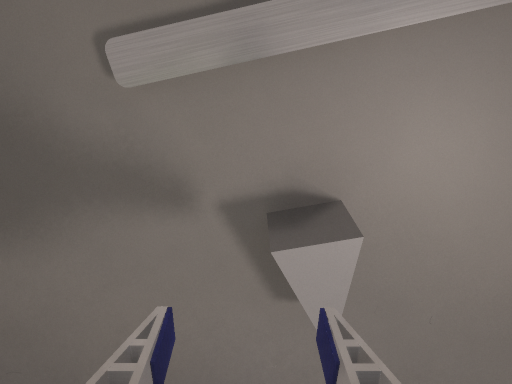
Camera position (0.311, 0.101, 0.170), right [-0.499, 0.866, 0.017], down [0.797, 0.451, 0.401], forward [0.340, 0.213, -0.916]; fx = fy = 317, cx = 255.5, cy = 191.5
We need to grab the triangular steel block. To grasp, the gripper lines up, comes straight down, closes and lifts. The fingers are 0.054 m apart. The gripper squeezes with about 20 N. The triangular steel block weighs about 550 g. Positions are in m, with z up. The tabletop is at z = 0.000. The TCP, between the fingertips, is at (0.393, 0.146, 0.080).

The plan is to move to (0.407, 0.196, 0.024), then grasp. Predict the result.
It's held firmly, and lifts cleanly.

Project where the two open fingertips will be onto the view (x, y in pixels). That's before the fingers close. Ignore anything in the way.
(264, 293) and (355, 294)

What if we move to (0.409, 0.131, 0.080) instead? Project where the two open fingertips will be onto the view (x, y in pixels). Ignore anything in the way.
(121, 337) and (263, 337)

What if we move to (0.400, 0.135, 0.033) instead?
(170, 251) and (276, 252)

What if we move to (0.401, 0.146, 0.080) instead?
(165, 336) and (306, 336)

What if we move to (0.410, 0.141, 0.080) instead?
(144, 346) and (283, 347)
